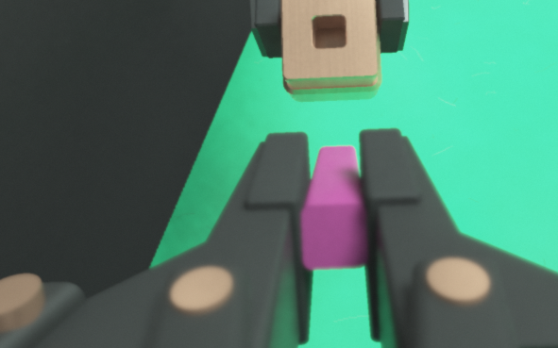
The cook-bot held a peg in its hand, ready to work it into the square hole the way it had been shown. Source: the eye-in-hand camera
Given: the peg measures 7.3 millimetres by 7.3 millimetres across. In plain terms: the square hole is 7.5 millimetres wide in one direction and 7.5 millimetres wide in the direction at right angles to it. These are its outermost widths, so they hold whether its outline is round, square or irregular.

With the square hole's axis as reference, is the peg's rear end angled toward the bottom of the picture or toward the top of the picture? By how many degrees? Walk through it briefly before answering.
Tip at (337, 164)
30 mm back along its center line: (335, 208)
If it were straight, that would be at (333, 166)
The difference has a component of 41.5 px toward the bottom of the picture
At about 7.55 px/mm, that's 41.5 / 7.55 = 5.5 mm
Its rear end leans asin(5.5 / 30) = 11° that way, so its tip points toward the top of the picture
Answer: down, 11 degrees

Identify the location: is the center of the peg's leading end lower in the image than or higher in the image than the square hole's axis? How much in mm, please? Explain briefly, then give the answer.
Tip at (337, 164), square hole at (328, 31)
Gap along the axis ≈ 8.4 mm
Pushed straight in, it lands at (338, 164)
Its miss has a component of 132.3 px toward the bottom of the picture
Scale that way ≈ 4.52 px/mm
Offset = 132.3 / 4.52 = 29.3 mm
Answer: lower, 29.3 mm

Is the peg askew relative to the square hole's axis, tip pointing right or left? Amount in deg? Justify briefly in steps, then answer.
Tip at (337, 164)
30 mm back along its center line: (335, 208)
If it were straight, that would be at (333, 166)
The difference has a component of 2.5 px right
At about 7.33 px/mm, that's 2.5 / 7.33 = 0.3 mm
Its rear end leans asin(0.3 / 30) = 1° that way, so its tip points left
Answer: left, 1 degree

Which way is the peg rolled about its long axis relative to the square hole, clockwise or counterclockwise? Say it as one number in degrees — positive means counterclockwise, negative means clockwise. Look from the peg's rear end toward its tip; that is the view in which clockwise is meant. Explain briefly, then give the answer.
Across its tip, its midline runs from (319, 165) to (356, 163)
Matched to the square hole, that would run from (319, 165) to (356, 163)
So it's rolled about 0°
Answer: 0
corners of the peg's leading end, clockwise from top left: (318, 146), (355, 145), (357, 182), (320, 183)
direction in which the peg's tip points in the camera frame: [0.02, 0.01, 1.00]
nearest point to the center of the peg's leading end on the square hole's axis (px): (327, 21)
